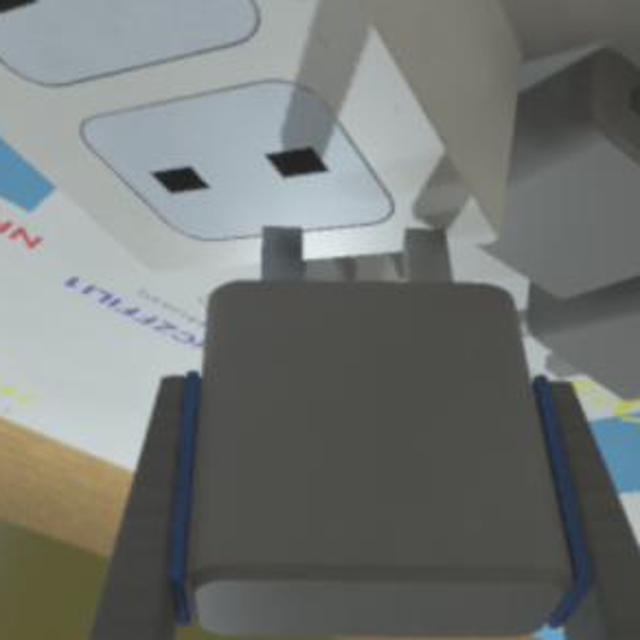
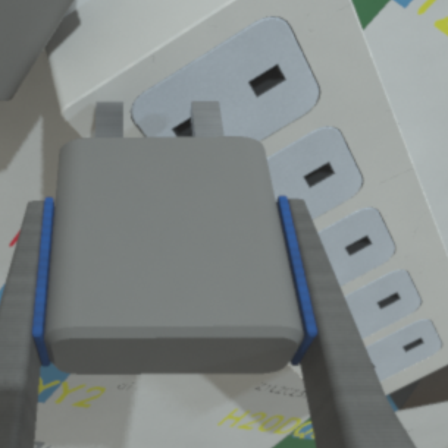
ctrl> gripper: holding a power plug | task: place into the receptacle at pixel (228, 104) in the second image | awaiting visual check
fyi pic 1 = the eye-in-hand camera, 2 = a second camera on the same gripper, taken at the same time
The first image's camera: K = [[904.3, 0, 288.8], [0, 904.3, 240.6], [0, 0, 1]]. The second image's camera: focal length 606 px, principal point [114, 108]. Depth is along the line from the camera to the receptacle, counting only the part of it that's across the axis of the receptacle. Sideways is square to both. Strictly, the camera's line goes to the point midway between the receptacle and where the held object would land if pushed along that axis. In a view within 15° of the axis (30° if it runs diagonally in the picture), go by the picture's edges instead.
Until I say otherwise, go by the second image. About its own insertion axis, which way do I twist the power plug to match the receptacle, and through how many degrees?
Counterclockwise, through 29 degrees.
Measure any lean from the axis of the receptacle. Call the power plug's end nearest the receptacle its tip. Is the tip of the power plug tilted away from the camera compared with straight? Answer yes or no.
no
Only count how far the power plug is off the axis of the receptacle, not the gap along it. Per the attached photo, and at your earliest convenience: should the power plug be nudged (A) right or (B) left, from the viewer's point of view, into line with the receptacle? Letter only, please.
A
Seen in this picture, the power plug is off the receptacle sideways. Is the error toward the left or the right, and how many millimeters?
Toward the left, 15.1 mm
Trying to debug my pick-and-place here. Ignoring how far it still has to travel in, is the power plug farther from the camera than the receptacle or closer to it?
Closer
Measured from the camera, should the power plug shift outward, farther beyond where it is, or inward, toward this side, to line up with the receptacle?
Outward
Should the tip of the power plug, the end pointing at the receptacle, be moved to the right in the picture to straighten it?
No
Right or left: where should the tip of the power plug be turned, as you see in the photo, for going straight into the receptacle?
left
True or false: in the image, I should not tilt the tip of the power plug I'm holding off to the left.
False
